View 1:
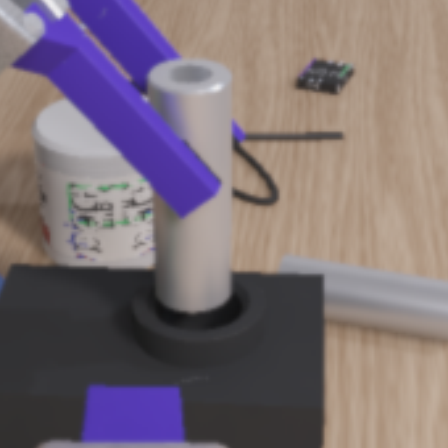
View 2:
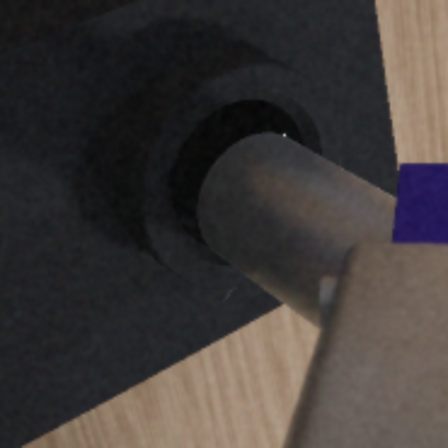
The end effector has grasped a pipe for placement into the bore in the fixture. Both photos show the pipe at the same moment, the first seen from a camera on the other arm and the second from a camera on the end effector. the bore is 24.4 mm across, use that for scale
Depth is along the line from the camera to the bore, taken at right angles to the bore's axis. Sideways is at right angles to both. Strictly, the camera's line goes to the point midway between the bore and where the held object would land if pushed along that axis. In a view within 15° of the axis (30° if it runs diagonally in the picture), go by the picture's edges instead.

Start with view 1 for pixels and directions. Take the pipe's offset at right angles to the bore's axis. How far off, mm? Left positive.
1 mm

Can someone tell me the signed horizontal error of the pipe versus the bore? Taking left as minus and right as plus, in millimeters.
-1 mm

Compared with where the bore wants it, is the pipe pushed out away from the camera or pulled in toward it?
Pulled in
